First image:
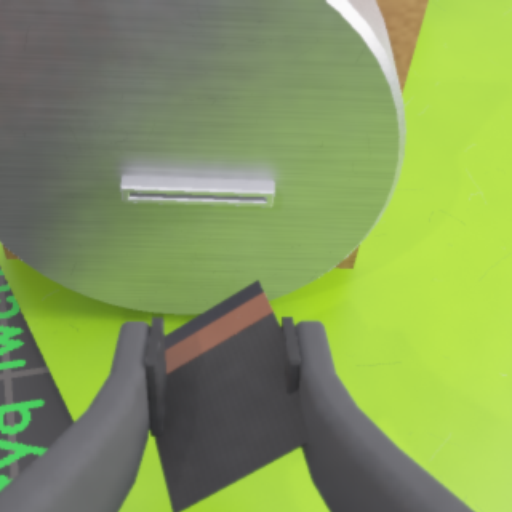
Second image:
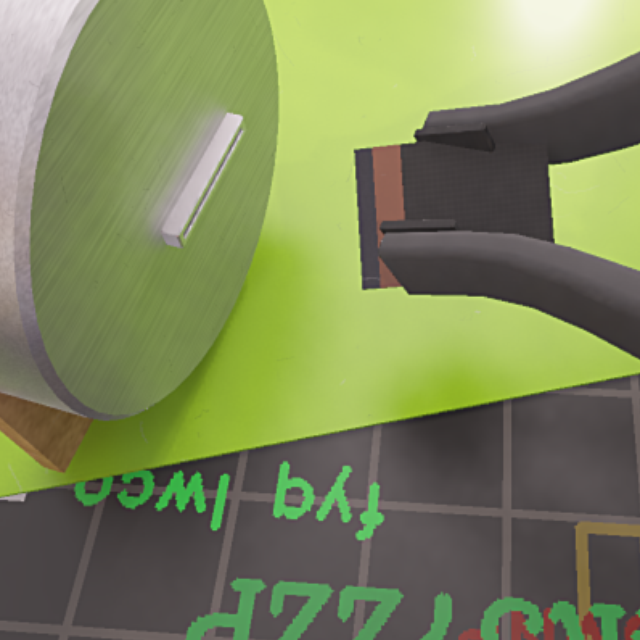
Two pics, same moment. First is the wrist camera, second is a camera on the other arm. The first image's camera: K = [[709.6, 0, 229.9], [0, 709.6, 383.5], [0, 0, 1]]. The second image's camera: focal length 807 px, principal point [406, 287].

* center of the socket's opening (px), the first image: [197, 198]
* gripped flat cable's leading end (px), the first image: [195, 318]
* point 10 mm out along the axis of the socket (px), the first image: [197, 230]
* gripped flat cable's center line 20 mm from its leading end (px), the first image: [219, 387]
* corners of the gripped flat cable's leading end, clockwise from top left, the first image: [136, 352], [254, 281], [255, 283], [137, 353]
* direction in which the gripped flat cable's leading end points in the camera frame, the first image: [-0.26, -0.70, 0.67]
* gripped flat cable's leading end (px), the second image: [358, 219]
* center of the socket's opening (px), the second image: [214, 180]
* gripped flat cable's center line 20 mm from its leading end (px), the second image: [451, 210]
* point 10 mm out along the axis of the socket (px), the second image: [257, 189]
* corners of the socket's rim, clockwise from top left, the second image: [241, 127], [242, 131], [185, 237], [184, 233]
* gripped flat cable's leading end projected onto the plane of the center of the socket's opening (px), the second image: [217, 187]
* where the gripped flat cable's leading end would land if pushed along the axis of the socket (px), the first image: [198, 206]
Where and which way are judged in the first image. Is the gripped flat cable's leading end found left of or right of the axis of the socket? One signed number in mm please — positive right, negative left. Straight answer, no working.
0
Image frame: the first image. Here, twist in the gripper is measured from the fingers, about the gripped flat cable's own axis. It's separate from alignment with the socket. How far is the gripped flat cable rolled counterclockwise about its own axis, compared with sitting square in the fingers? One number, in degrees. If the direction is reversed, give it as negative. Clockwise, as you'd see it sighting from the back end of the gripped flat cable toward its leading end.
28.3
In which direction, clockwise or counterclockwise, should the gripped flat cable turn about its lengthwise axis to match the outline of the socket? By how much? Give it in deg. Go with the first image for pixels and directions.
29.4 deg clockwise
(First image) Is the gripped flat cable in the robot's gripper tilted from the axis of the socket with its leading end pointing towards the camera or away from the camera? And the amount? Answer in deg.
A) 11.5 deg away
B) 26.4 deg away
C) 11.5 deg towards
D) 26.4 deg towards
A
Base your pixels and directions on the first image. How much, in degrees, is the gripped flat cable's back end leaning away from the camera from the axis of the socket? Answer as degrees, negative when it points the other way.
-11.5
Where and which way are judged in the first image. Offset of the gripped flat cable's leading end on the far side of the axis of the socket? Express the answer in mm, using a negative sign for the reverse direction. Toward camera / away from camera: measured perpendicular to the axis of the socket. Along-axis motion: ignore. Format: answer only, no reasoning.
2
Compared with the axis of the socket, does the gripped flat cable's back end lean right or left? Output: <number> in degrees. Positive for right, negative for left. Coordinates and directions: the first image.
13.9
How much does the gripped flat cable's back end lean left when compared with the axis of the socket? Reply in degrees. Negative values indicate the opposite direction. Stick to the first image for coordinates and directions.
-13.9
